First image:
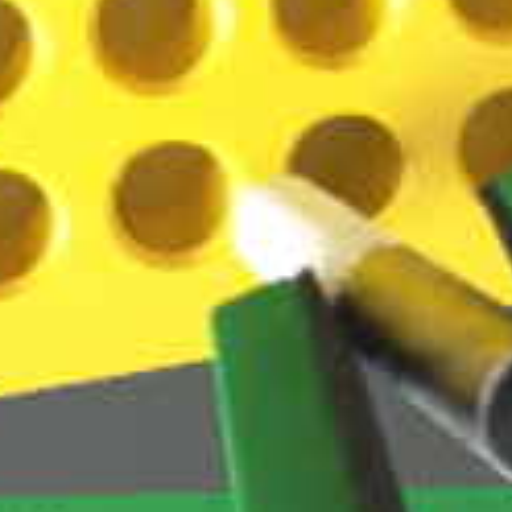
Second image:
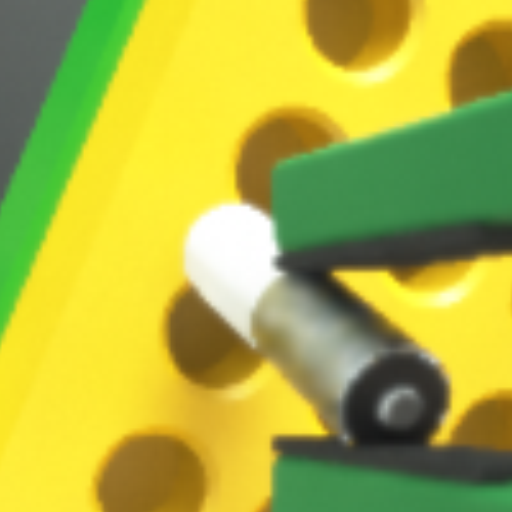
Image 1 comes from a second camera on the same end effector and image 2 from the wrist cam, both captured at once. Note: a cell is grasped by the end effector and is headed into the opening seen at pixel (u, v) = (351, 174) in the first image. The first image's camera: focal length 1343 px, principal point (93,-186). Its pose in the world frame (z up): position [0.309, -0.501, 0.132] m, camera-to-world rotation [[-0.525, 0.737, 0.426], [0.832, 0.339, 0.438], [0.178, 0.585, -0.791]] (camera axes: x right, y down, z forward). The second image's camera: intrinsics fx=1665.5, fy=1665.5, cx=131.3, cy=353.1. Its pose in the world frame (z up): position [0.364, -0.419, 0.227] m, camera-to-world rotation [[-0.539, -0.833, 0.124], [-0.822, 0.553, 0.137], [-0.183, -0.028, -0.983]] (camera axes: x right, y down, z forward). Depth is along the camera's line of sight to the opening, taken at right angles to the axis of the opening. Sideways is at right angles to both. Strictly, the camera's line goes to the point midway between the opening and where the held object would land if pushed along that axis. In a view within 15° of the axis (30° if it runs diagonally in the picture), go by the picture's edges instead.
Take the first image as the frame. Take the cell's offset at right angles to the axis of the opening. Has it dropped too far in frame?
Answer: Yes
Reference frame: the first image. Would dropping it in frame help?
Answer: No
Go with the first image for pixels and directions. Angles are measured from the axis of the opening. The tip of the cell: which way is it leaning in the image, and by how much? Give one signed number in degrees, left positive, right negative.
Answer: 9°
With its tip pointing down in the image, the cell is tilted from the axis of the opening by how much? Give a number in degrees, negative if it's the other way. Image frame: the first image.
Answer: +5
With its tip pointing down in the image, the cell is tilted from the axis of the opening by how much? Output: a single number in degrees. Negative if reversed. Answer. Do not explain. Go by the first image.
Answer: +5
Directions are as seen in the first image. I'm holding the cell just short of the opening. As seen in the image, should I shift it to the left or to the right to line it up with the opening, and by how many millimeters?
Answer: To the right, 8.0 mm
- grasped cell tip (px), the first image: (280,223)
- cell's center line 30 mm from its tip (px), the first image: (438,338)
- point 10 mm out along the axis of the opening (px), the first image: (385,213)
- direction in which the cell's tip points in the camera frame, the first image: [-0.31, -0.03, 0.95]
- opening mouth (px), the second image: (224,334)
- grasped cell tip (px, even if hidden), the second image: (229,252)
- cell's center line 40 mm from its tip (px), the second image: (377,388)
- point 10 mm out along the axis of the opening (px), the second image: (256,349)
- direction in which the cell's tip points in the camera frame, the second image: [-0.27, -0.35, 0.90]
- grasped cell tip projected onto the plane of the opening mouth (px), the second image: (225,250)
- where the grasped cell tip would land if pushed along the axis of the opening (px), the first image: (277,219)
